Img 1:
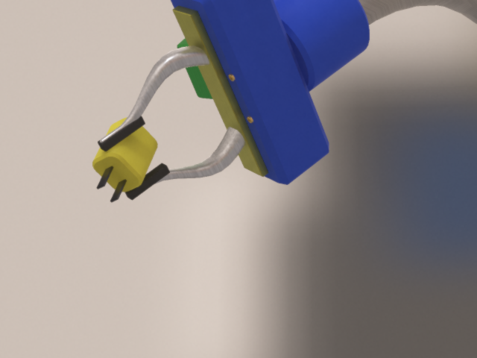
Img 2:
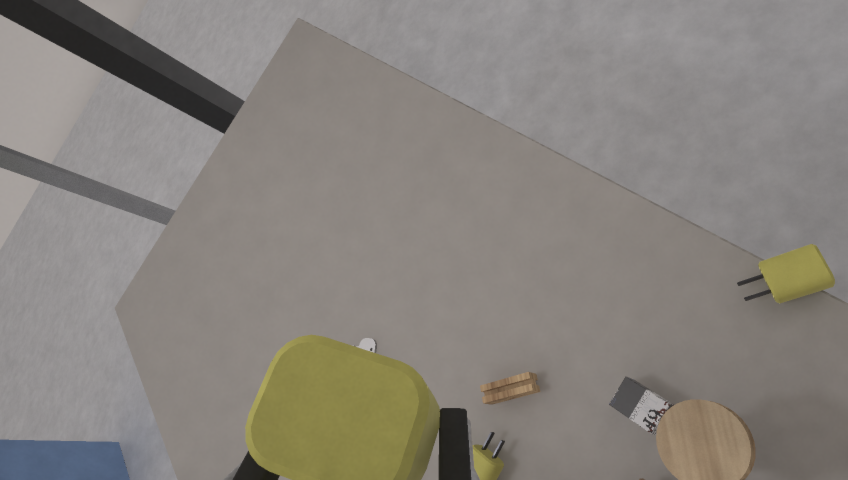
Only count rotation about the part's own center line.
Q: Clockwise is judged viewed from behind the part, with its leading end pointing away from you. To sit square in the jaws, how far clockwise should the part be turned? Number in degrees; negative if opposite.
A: -16.5
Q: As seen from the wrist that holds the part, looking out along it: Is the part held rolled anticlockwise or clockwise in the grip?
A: Clockwise
